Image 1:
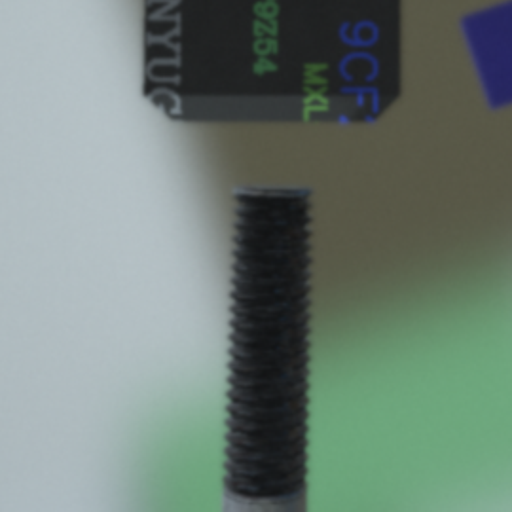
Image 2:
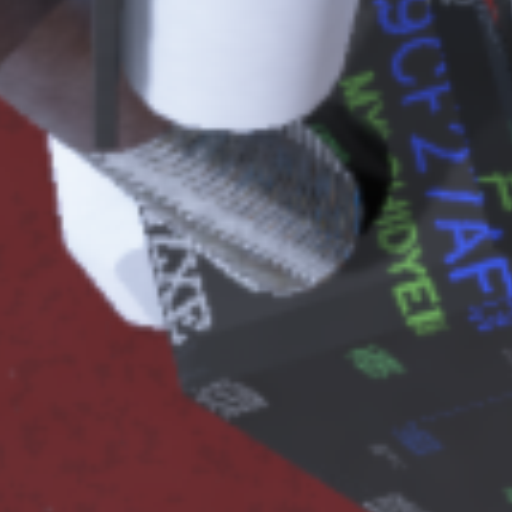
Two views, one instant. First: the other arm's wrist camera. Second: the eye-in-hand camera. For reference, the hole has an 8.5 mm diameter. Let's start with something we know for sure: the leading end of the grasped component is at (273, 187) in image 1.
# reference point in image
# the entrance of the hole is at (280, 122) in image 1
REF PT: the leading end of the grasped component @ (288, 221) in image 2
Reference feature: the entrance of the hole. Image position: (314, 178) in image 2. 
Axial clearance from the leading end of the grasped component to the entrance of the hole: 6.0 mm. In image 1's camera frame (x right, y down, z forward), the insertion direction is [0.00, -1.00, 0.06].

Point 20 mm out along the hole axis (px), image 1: (278, 348)
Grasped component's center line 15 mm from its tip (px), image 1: (269, 350)
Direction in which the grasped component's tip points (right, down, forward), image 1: [0.02, -1.00, 0.07]
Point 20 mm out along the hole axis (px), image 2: (212, 65)
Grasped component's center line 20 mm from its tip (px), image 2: (167, 111)
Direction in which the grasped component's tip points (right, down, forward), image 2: [0.32, 0.15, 0.93]
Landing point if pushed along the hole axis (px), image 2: (315, 249)
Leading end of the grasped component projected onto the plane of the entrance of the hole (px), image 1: (274, 122)
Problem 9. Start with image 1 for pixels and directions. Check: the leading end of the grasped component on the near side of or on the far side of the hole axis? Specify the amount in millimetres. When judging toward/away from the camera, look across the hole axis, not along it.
3.8 mm to the far side
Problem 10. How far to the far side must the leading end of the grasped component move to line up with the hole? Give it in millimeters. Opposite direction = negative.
-3.8
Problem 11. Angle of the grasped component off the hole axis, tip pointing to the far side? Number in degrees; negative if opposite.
0
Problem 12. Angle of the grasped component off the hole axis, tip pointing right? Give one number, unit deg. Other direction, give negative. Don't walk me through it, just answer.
1
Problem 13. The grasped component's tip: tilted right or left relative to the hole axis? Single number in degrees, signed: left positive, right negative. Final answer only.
-1
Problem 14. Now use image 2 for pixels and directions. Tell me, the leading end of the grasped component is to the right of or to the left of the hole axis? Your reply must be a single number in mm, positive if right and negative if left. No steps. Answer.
0.1
